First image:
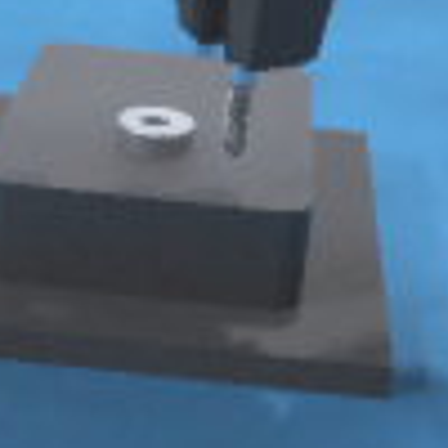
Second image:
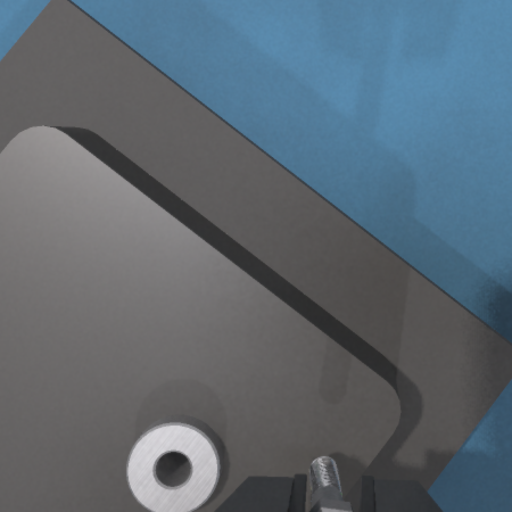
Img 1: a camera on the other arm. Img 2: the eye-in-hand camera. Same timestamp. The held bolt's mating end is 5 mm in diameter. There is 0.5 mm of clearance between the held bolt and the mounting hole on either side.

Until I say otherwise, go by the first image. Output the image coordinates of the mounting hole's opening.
[156, 120]

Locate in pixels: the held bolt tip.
[232, 150]

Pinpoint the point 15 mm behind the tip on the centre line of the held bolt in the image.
[243, 80]

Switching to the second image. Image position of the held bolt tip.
[323, 470]

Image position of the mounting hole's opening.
[172, 469]

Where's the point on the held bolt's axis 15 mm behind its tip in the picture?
[327, 501]

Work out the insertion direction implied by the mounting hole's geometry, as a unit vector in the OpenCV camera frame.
[-0.08, 0.04, 1.00]

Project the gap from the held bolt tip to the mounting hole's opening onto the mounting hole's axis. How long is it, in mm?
3.3 mm

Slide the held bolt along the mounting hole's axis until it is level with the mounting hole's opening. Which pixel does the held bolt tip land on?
[324, 463]

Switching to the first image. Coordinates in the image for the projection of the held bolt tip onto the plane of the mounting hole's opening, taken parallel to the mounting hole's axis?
[230, 166]

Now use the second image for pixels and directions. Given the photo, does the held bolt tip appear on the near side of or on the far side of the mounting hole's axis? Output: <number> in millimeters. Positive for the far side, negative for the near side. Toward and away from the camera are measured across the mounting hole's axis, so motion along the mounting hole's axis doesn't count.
-8.3

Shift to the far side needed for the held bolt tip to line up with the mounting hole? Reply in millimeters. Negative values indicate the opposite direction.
+8.3

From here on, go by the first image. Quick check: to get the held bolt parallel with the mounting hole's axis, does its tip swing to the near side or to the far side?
near side

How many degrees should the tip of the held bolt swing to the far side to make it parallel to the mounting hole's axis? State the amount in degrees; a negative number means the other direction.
-3
